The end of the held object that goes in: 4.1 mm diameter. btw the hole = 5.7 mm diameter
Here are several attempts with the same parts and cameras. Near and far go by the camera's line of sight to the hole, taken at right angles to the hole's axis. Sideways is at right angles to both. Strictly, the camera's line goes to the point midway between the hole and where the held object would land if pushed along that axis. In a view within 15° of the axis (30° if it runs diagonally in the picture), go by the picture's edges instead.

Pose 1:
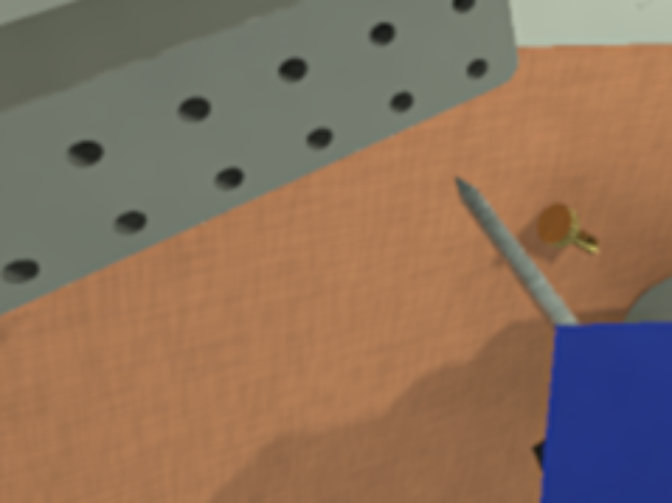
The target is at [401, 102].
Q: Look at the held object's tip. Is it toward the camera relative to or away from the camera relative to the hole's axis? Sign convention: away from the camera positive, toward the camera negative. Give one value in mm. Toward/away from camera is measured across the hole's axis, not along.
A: 2.5
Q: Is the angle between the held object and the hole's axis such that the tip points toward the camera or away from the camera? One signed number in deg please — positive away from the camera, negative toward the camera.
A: 3.2

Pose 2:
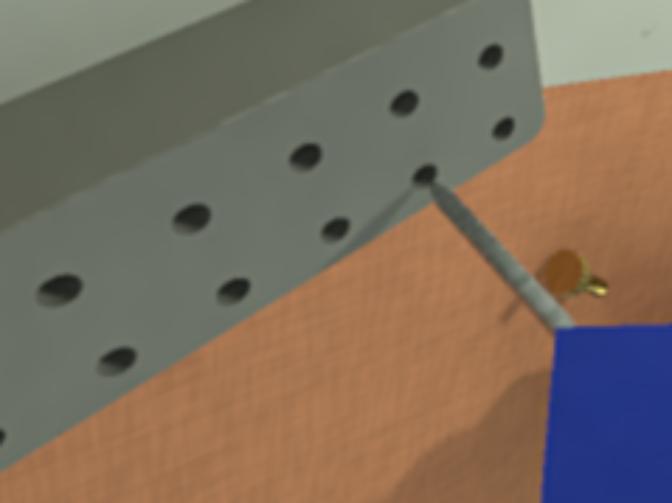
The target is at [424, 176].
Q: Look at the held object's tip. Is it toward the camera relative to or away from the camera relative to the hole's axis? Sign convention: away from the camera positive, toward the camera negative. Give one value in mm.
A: 0.0
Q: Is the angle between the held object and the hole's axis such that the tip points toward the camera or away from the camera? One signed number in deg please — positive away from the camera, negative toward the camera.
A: 0.0

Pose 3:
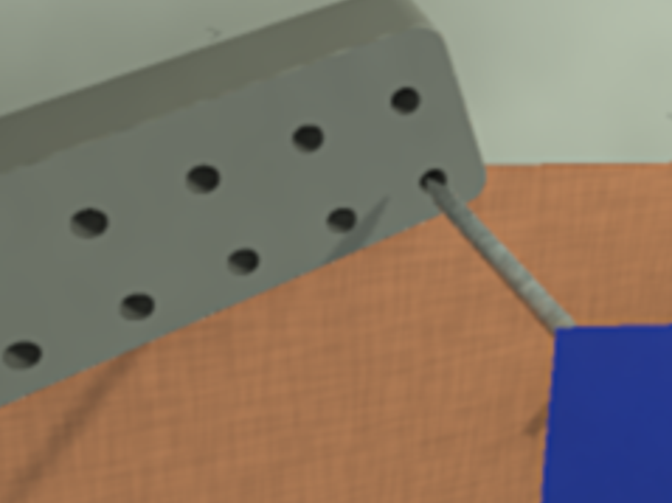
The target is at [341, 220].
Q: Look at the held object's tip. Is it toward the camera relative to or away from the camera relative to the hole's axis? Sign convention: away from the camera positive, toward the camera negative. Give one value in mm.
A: -4.3
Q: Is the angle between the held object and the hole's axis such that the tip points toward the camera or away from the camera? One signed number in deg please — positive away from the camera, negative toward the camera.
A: -15.3

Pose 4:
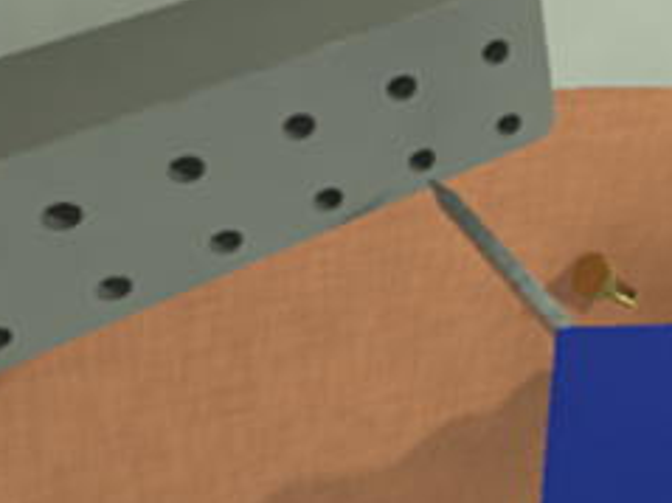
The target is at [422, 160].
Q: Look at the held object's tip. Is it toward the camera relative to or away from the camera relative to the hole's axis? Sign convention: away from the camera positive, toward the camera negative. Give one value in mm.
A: 1.1

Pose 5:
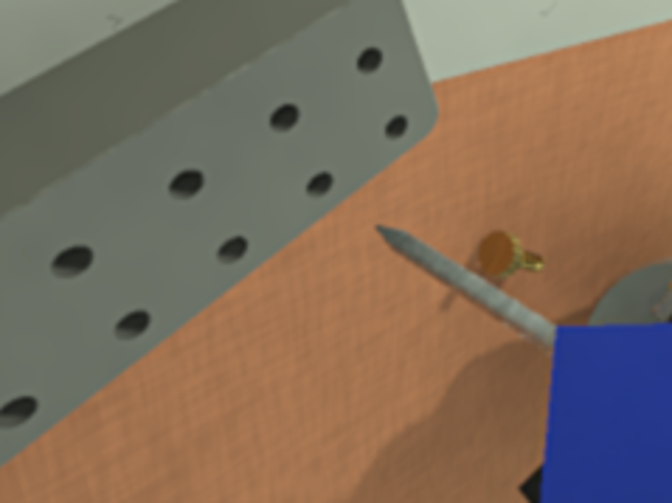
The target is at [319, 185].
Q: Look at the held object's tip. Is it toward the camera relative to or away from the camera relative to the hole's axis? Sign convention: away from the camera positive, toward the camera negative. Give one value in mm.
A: 0.4
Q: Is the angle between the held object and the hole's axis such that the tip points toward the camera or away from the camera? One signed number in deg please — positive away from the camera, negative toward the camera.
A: -1.9

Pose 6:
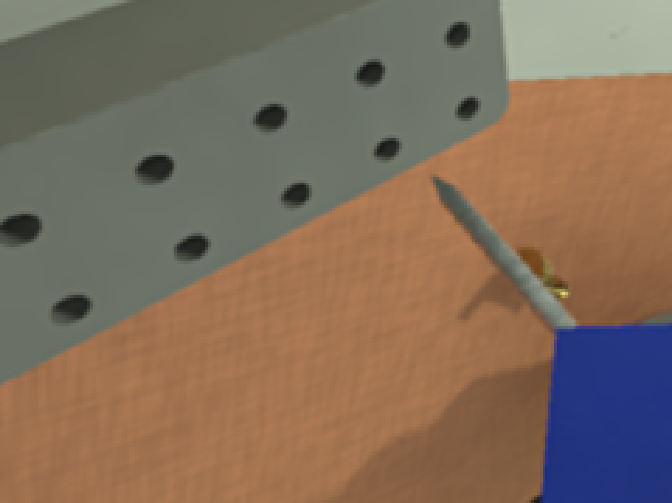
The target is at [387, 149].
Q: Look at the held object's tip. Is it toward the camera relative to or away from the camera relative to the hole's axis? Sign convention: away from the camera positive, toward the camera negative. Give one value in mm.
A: 3.8
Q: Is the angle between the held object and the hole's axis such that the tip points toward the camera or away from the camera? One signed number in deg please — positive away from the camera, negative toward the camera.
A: 0.6

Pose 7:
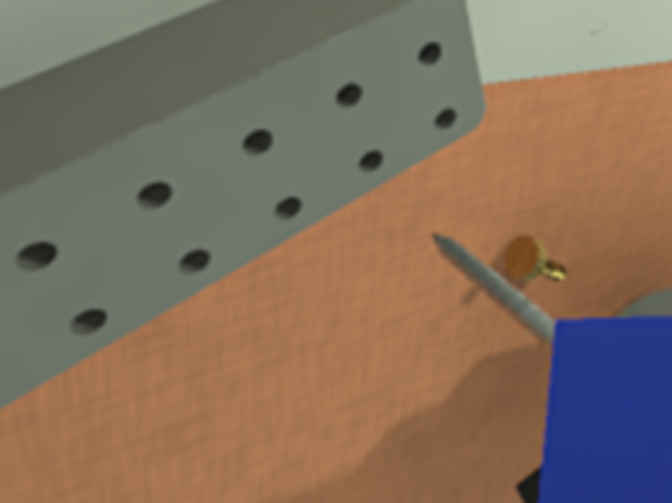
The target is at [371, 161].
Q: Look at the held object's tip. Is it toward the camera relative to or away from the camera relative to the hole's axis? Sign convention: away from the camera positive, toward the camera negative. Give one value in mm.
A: 5.3
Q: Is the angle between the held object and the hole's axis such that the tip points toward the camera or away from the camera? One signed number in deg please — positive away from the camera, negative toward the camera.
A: 11.9

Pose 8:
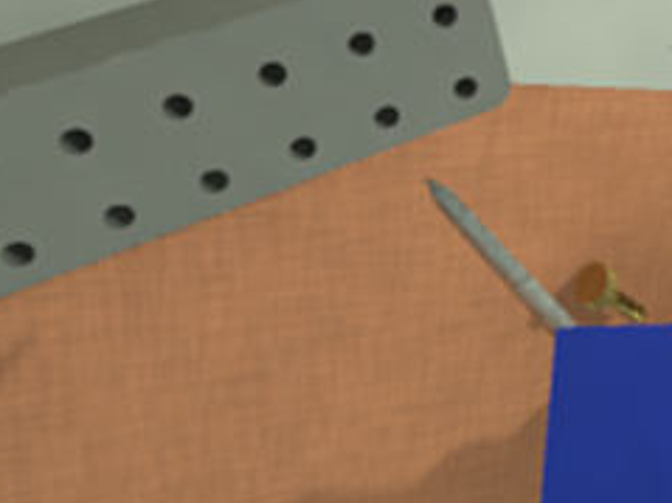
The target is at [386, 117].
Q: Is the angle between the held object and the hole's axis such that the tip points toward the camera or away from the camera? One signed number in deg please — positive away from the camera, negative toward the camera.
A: -12.6
